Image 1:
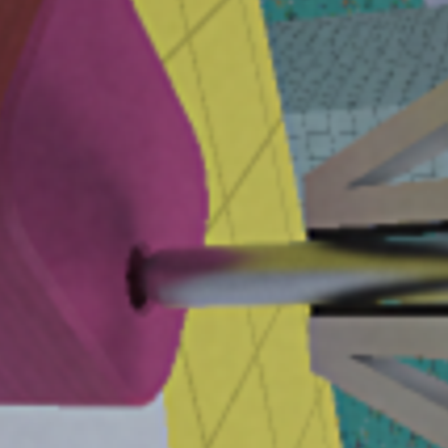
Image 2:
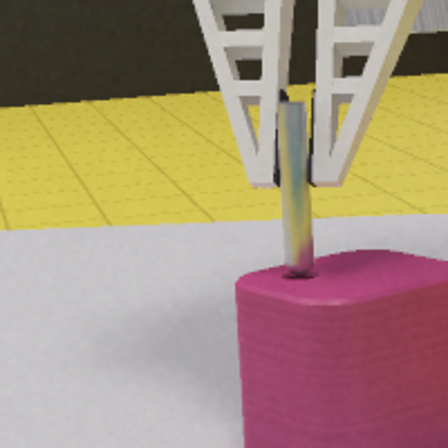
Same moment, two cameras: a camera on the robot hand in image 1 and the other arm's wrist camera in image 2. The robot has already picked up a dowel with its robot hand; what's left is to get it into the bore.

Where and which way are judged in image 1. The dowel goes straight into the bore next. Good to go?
Yes. It's lined up and straight, so slide it straight in.

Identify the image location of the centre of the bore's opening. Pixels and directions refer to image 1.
(142, 279)

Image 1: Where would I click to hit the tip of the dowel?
(143, 278)

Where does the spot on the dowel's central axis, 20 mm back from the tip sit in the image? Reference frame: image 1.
(331, 272)

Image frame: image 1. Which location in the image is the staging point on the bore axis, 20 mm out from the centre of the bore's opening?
(330, 273)

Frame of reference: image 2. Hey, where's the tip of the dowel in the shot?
(300, 274)

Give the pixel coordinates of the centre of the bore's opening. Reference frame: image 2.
(299, 275)

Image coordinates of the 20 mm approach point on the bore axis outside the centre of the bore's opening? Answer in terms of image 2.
(294, 180)

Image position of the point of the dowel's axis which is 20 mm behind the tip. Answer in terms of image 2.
(294, 179)

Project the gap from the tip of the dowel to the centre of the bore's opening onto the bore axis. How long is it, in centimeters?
0.0 cm

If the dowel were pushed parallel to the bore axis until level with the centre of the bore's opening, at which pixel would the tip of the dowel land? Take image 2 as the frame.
(300, 275)

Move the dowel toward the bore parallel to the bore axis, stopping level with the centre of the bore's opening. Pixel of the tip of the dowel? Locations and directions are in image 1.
(141, 278)

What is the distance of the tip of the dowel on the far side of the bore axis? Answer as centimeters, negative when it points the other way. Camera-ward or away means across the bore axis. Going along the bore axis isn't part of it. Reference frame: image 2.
0.0
